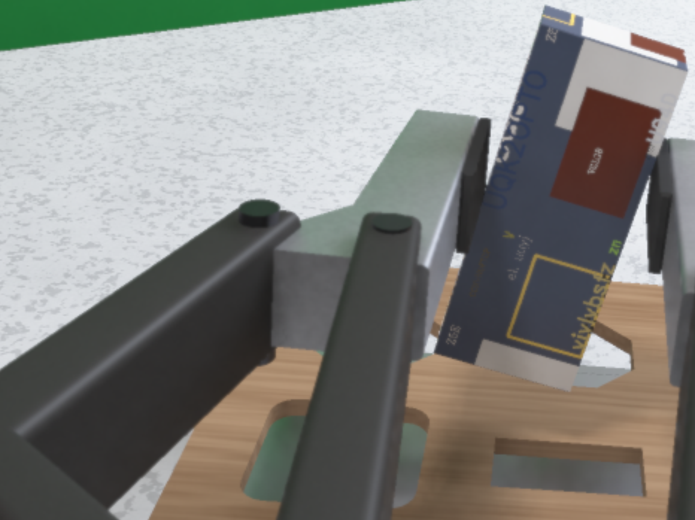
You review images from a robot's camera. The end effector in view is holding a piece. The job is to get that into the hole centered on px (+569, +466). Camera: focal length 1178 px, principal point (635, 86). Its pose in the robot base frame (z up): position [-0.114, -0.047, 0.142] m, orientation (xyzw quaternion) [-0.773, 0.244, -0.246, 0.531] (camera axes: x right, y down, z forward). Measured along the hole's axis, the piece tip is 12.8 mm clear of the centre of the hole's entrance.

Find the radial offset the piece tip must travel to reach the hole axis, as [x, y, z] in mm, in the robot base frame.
[3.3, -15.1, 0.0]
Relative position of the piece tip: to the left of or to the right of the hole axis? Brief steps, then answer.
Leading end at (504, 355), hole at (569, 466)
Gap along the axis ≈ 12.8 mm
Pushed straight in, it lands at (498, 423)
Its miss has a component of 75.2 px left
Scale that way ≈ 6.22 px/mm
Offset = 75.2 / 6.22 = 12.1 mm
=> Left
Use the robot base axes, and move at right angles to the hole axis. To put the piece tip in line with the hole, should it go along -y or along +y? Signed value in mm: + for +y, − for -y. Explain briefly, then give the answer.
Move right ≈ 12.1 mm, along [0.77, -0.63, 0.00]
Move to the far side ≈ -9.6 mm, along [0.63, 0.77, 0.00]
y: 12.1 × -0.63 + -9.6 × 0.77 = -15.0 mm
=> -15.0
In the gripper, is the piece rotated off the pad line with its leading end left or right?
Left
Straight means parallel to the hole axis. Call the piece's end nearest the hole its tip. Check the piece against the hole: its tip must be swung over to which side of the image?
Right
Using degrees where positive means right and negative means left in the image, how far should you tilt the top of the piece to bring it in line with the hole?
-12°
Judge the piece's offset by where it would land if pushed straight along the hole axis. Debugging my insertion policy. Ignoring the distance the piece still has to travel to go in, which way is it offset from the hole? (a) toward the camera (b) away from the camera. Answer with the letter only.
b
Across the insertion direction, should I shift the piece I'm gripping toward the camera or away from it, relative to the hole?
I should shift it toward the camera.
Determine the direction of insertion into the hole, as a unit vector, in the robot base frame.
[0.00, 0.00, -1.00]
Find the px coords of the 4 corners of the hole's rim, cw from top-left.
(495, 437), (642, 448), (646, 496), (490, 486)
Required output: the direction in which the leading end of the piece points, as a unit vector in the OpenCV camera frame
[-0.32, 0.90, 0.30]
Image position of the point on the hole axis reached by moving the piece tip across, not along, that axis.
(577, 396)
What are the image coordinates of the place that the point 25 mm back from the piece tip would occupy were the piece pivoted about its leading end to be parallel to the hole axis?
(518, 214)
